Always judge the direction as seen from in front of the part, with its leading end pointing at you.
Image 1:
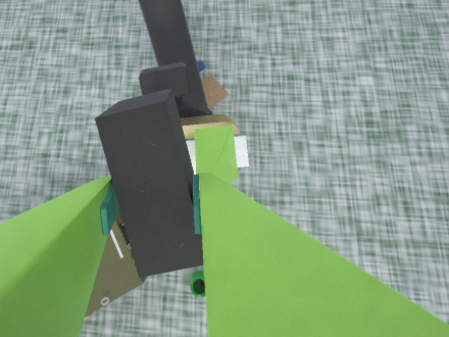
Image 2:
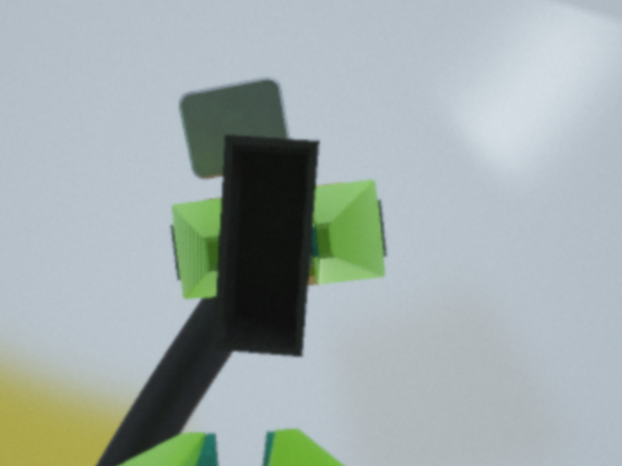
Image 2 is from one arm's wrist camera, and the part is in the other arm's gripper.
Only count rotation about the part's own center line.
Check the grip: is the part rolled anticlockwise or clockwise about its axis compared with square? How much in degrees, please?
clockwise, 10.9 degrees
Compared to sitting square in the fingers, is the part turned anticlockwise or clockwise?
clockwise
